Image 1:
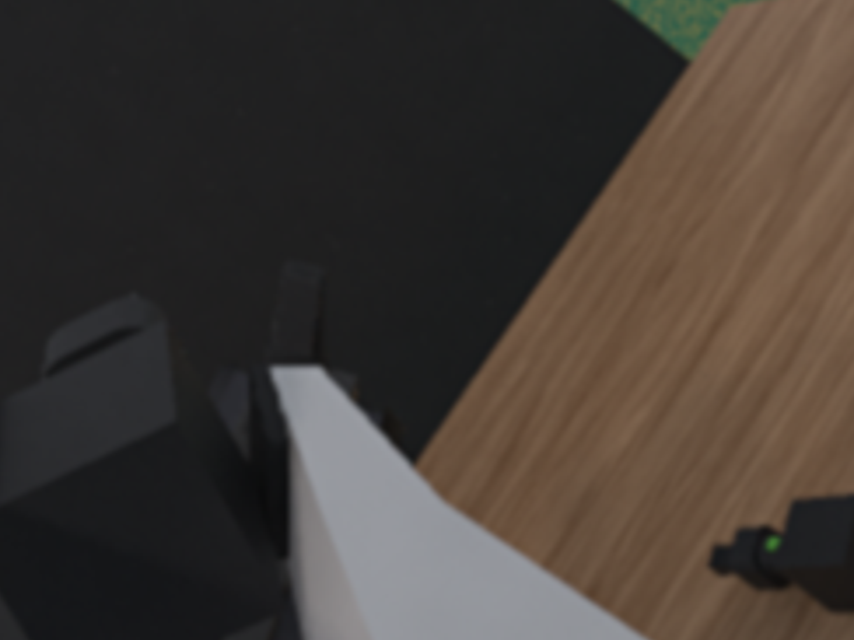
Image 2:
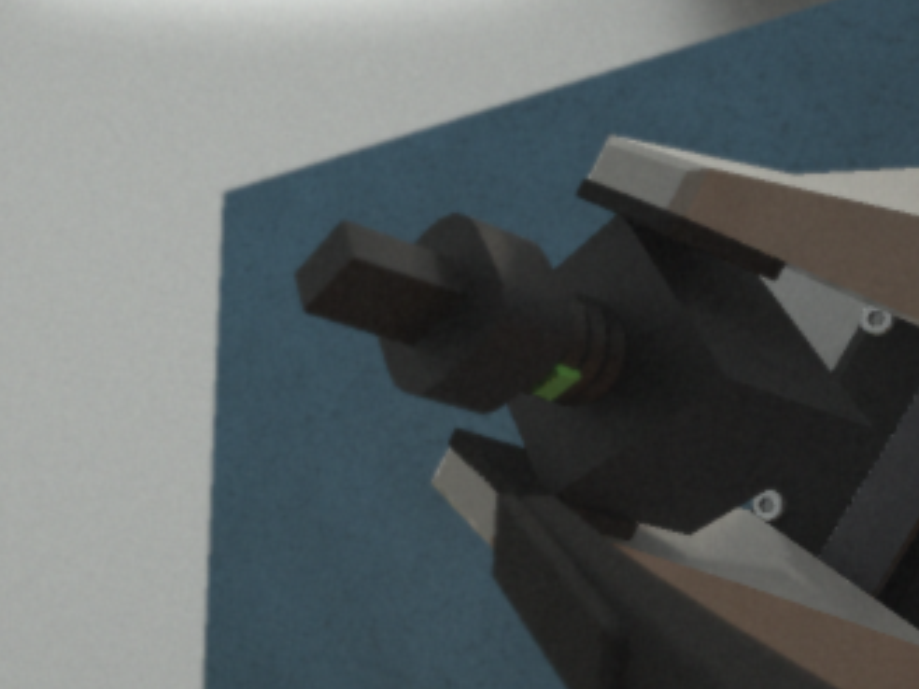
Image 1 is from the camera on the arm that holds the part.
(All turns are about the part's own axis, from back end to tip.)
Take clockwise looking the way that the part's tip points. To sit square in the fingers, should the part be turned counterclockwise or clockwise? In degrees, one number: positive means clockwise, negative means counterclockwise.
+27
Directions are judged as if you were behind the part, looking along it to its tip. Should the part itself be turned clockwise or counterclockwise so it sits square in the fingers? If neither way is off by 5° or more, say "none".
Clockwise
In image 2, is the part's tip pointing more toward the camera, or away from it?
Toward
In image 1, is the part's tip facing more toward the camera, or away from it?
Away
